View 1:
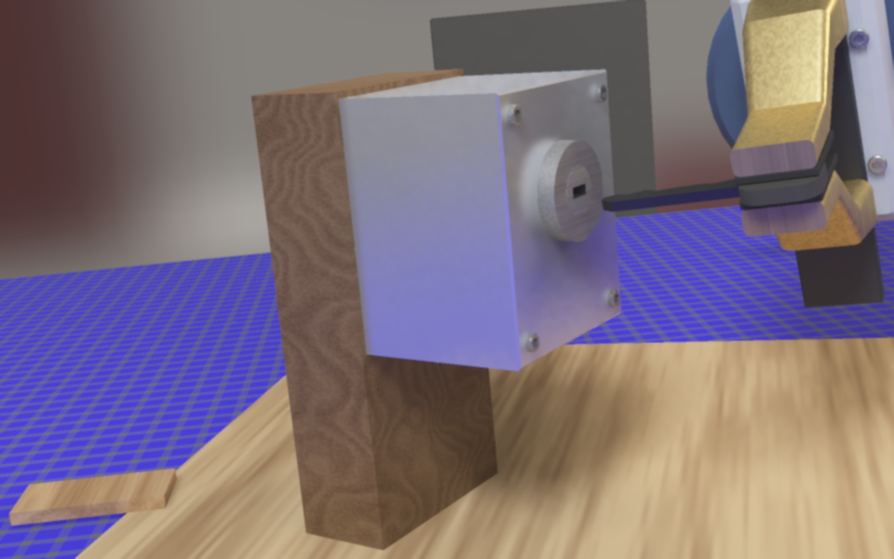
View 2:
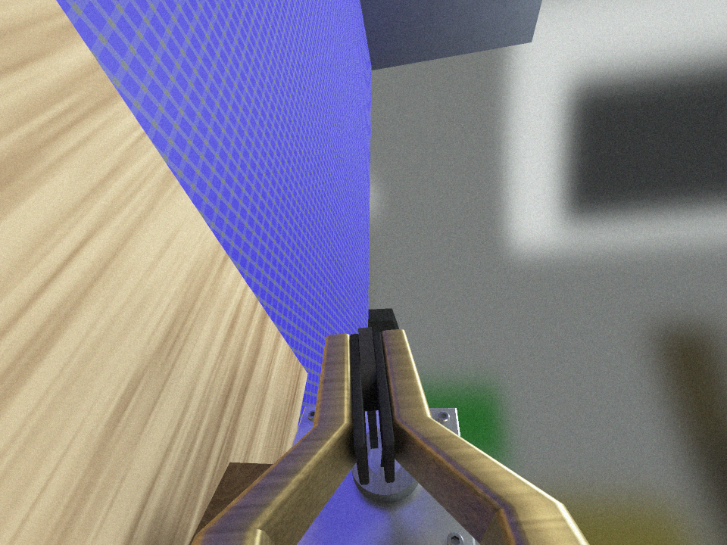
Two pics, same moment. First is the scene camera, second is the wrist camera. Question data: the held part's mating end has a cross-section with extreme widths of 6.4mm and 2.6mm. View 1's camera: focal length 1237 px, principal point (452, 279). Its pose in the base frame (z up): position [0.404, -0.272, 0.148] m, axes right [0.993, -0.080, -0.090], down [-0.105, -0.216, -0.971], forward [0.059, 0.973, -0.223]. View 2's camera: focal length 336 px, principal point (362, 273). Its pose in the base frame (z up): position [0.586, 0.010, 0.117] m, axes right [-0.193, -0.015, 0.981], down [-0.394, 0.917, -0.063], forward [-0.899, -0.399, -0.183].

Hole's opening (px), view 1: (579, 191)
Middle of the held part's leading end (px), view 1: (603, 203)
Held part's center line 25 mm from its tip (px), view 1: (706, 191)
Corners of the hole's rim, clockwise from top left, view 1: (572, 187), (585, 183), (586, 194), (573, 199)
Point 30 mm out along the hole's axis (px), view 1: (695, 192)
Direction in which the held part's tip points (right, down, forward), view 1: [-0.89, 0.09, 0.44]
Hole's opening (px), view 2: (385, 458)
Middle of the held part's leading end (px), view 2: (374, 445)
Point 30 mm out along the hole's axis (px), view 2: (374, 396)
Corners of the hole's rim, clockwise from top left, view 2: (382, 449), (389, 449), (388, 467), (380, 467)
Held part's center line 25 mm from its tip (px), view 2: (371, 405)
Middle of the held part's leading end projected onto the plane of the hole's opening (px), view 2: (376, 457)
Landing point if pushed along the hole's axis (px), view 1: (580, 203)

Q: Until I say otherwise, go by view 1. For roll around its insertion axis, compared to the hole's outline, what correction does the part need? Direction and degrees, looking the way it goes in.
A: Clockwise 9.6°

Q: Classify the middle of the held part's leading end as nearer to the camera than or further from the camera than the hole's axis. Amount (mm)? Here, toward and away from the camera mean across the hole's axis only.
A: 0.6 mm further

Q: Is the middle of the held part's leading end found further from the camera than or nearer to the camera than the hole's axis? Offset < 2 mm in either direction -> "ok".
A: ok

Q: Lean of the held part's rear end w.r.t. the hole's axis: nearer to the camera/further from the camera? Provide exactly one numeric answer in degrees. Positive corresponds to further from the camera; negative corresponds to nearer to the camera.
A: 8.5

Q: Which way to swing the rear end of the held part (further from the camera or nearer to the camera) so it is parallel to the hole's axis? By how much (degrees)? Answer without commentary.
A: 8.5 degrees nearer

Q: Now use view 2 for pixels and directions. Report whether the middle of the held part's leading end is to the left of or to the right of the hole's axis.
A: Left
